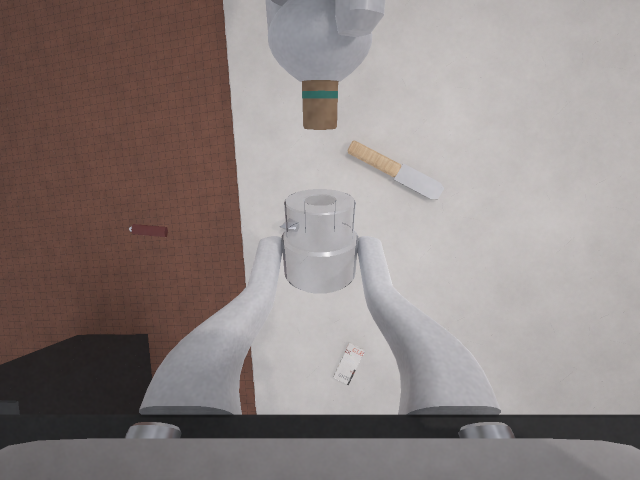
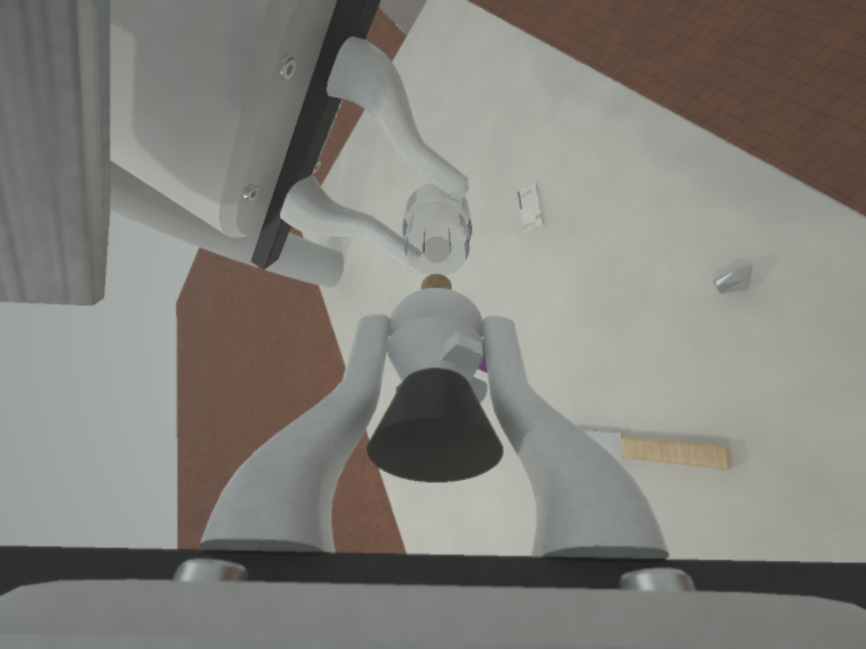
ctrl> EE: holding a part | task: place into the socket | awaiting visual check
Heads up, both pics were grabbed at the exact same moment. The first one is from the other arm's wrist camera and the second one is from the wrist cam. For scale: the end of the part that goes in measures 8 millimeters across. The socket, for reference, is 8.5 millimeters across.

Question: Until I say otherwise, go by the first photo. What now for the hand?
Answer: It's lined up and straight, so guide it straight in.
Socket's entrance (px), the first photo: (319, 199)
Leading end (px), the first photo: (320, 128)
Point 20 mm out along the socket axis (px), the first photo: (319, 117)
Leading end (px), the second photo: (436, 285)
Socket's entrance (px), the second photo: (436, 250)
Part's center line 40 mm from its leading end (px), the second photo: (435, 424)
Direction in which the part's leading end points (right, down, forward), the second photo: [0.01, -0.68, 0.73]
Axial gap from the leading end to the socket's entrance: 17.7 mm
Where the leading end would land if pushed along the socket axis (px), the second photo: (436, 250)
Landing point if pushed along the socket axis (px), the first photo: (320, 199)
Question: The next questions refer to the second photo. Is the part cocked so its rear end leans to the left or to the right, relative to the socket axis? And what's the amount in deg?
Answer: 0°
